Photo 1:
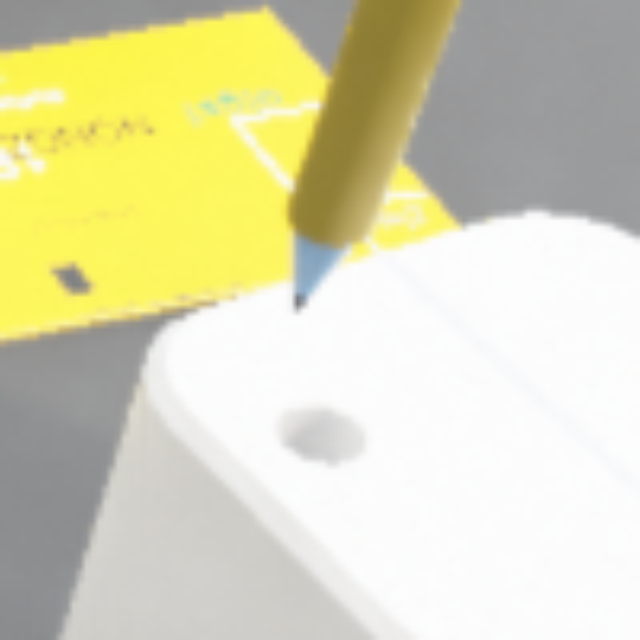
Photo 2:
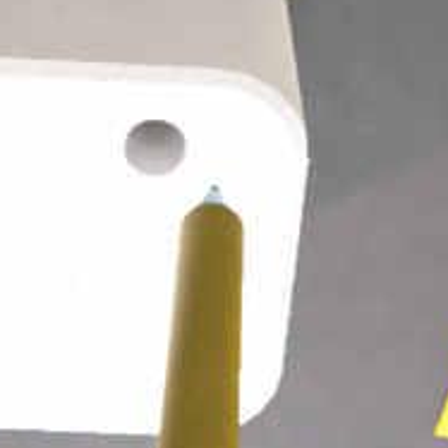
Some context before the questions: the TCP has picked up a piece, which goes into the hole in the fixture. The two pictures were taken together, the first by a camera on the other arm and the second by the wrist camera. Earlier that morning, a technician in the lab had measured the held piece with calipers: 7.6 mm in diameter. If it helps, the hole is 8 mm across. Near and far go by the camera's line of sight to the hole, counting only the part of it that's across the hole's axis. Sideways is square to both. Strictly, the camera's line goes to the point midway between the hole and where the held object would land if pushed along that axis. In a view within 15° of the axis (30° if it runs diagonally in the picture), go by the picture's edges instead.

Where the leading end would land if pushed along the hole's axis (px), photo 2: (213, 153)
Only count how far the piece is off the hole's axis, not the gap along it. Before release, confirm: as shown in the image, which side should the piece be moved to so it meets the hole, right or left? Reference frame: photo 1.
Right
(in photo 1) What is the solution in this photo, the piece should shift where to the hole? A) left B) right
B
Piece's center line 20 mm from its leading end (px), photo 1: (358, 137)
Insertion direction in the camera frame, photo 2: [0.00, -0.60, 0.80]
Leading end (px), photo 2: (214, 187)
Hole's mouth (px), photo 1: (320, 432)
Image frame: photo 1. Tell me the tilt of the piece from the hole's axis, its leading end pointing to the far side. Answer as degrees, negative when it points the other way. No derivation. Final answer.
4.1
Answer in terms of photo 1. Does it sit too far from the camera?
Yes.
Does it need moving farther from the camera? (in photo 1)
No.
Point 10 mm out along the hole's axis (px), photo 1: (351, 346)
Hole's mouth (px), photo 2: (155, 148)
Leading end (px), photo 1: (295, 310)
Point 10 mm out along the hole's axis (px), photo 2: (154, 189)
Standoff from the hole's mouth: 8 mm
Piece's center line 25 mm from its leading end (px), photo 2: (207, 296)
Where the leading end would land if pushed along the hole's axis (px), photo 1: (271, 382)
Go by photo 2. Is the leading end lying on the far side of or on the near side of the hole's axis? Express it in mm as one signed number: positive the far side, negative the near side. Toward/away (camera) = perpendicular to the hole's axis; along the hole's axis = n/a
1
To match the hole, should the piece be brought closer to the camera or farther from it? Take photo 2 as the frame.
Closer
